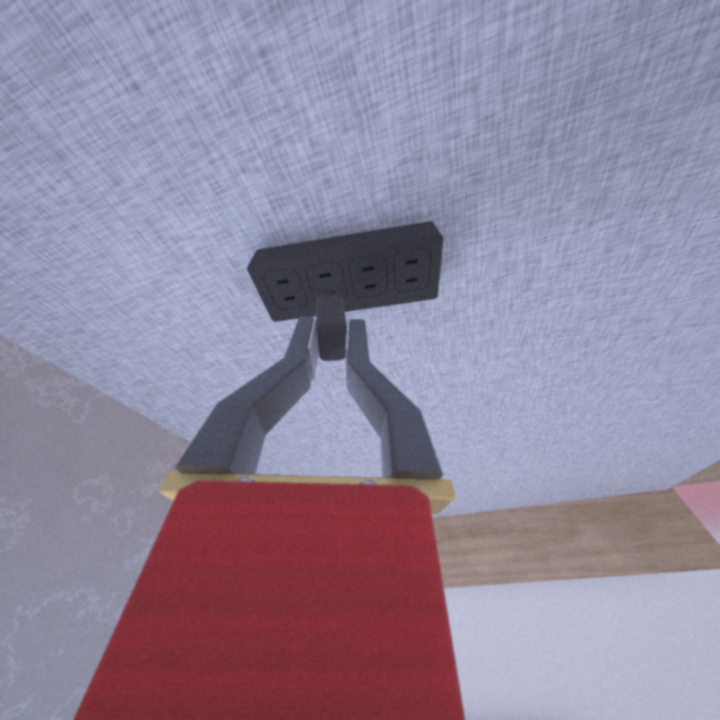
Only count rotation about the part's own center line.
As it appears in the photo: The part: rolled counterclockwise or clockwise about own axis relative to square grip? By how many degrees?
0°

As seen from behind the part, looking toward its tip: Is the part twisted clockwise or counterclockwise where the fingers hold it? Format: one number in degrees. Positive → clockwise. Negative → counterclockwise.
0

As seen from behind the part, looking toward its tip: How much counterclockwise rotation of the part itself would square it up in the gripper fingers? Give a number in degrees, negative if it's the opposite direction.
0
